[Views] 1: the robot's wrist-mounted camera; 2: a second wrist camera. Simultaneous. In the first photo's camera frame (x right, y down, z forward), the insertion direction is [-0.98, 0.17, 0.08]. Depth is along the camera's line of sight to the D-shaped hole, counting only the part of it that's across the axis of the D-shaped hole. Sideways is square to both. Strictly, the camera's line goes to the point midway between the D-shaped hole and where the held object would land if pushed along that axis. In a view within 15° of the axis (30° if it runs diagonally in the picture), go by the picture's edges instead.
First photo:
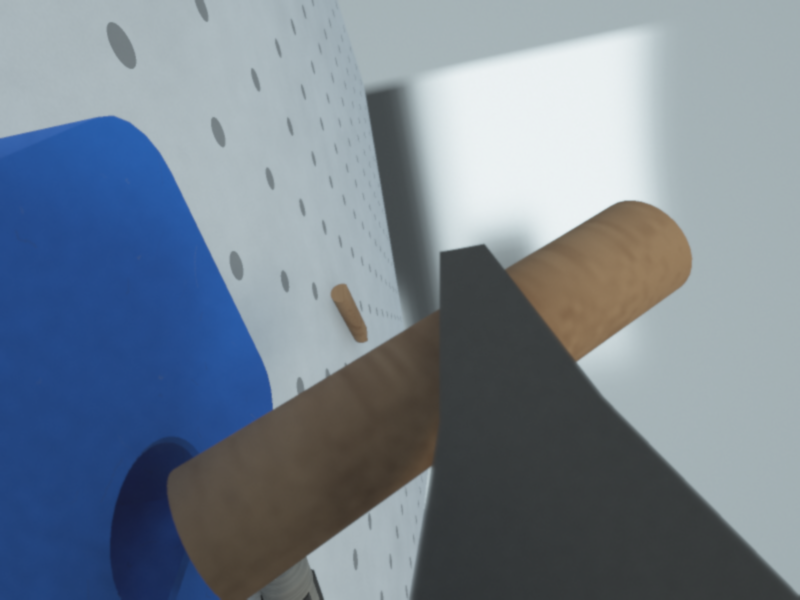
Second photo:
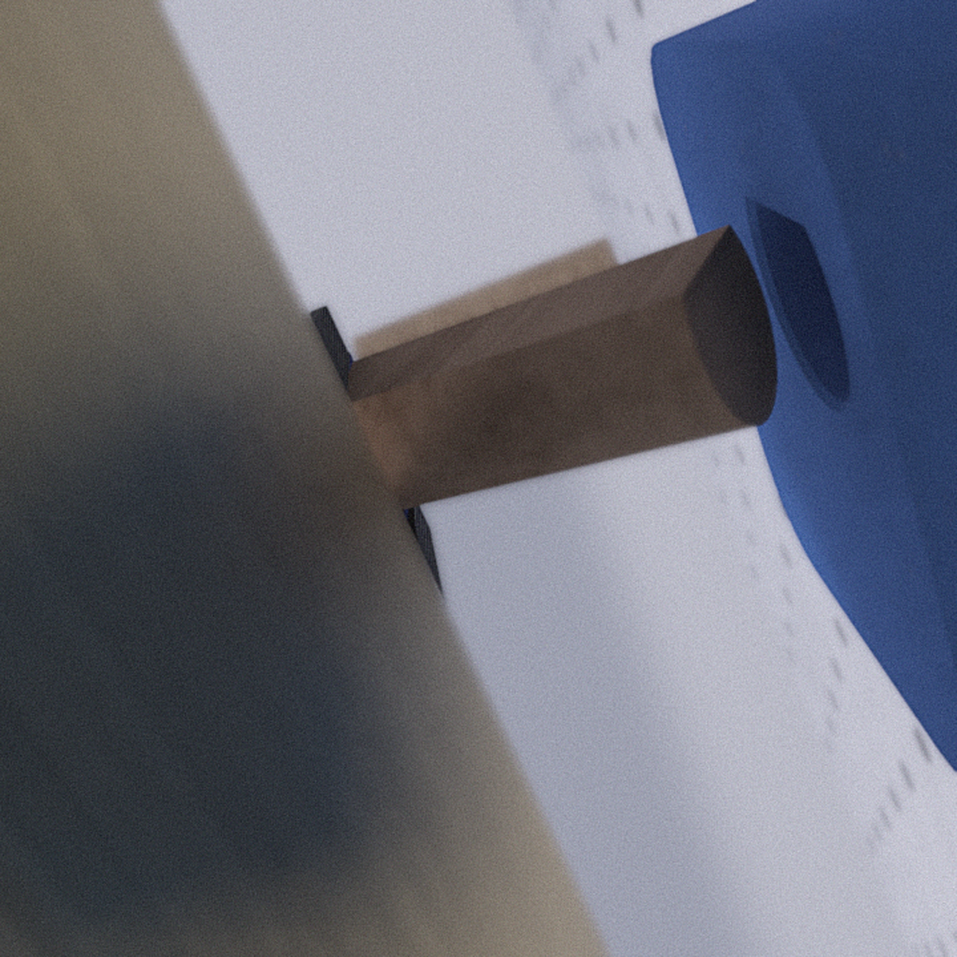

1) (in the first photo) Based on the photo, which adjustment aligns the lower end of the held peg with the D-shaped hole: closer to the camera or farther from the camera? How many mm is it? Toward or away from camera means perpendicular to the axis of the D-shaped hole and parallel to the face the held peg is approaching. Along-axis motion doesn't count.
0.6 mm farther
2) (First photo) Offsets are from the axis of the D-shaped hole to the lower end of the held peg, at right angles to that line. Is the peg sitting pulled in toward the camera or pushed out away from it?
Pulled in toward the camera, 0.6 mm.
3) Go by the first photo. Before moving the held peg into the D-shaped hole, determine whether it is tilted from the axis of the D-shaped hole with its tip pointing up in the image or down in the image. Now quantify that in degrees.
26 degrees down
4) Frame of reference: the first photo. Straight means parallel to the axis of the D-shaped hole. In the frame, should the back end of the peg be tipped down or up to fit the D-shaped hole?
down
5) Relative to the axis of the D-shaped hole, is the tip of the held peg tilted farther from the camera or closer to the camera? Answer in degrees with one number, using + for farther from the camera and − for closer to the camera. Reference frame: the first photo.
-12
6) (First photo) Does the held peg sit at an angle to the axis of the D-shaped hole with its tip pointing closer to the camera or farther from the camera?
Closer
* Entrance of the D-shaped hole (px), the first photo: (170, 521)
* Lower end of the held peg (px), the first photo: (208, 533)
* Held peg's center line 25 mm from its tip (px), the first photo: (397, 408)
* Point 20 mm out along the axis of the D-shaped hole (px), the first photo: (341, 497)
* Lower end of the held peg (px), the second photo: (731, 315)
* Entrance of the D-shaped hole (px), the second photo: (793, 288)
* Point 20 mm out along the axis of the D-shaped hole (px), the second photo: (529, 390)
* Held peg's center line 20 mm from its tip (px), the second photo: (500, 386)
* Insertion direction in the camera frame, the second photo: [0.93, -0.35, -0.13]
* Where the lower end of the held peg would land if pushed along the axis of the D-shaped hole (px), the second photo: (800, 289)
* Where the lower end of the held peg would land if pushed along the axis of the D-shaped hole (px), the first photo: (166, 539)
